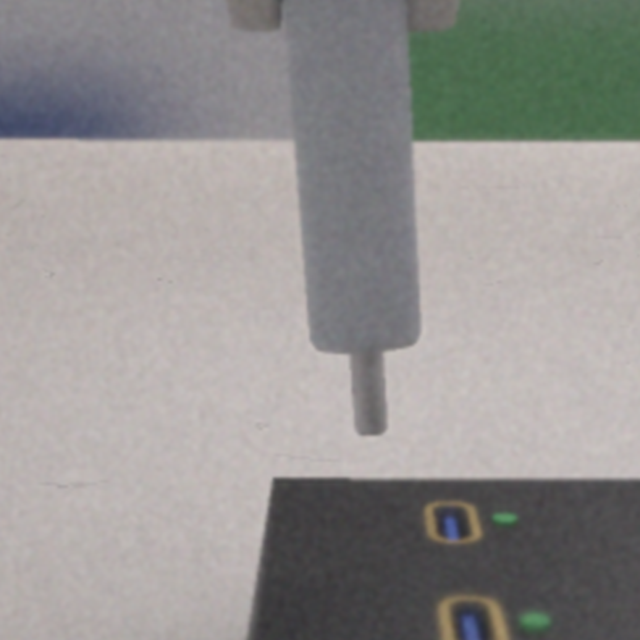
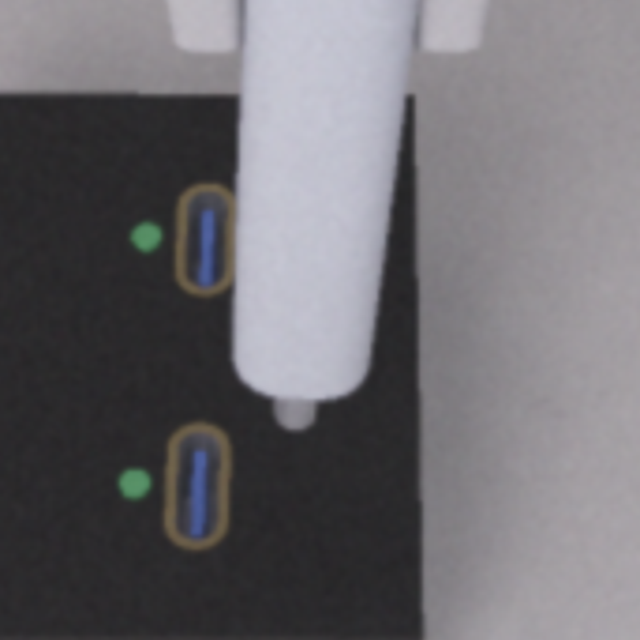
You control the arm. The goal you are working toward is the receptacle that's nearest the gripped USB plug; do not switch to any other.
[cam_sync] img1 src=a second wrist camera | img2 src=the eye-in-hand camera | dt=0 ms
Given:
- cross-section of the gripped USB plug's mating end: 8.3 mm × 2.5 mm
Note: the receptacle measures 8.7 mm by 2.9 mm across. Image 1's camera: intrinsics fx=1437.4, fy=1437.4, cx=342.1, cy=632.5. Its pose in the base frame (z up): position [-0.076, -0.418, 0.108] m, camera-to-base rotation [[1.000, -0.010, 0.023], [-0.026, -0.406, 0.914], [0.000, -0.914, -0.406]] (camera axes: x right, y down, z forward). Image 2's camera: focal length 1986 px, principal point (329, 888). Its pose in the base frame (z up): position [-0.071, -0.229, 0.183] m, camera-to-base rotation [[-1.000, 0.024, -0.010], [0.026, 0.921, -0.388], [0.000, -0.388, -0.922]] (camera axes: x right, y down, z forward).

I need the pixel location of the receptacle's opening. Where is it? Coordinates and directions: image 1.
(452, 522)

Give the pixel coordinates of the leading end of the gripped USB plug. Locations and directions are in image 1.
(370, 421)

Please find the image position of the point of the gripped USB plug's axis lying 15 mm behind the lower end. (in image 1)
(358, 224)

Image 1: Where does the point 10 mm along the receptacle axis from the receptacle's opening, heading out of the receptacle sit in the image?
(456, 402)

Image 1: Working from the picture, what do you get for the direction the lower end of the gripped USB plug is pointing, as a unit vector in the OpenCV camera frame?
[0.07, 0.91, 0.41]

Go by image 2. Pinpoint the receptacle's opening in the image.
(197, 485)

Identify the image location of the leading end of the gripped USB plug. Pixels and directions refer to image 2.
(295, 378)

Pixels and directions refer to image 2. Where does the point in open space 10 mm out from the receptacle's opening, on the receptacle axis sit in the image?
(188, 395)

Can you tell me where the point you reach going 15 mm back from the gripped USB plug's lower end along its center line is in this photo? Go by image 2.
(309, 214)

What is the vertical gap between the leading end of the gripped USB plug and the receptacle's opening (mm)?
9

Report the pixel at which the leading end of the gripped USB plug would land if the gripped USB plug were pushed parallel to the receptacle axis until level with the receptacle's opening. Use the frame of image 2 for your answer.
(297, 460)

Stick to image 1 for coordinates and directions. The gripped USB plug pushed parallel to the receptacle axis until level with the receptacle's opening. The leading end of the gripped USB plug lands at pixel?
(369, 530)

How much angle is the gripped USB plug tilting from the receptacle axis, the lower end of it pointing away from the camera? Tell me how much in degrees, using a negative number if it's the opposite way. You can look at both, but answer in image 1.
0

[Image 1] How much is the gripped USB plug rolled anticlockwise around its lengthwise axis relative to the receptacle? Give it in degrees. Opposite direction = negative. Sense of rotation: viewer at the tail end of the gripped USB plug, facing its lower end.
0

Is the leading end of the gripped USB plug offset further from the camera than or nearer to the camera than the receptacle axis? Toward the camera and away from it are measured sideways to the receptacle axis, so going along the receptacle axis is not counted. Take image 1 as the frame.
Nearer

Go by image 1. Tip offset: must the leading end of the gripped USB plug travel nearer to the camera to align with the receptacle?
No

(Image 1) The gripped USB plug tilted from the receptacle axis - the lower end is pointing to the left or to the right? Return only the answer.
Right

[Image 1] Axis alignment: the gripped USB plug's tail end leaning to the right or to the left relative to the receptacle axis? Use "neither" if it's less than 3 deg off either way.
Left
